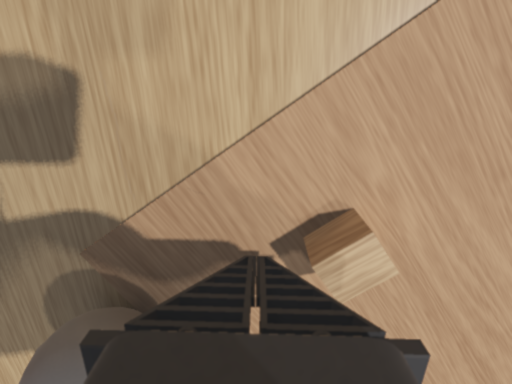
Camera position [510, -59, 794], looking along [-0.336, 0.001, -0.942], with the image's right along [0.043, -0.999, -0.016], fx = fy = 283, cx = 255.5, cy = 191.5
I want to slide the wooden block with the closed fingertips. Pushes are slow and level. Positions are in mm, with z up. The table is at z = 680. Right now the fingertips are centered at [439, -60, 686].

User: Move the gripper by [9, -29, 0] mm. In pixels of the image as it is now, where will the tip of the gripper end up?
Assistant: [323, 245]

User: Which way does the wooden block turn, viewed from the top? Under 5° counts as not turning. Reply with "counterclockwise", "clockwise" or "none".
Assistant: clockwise
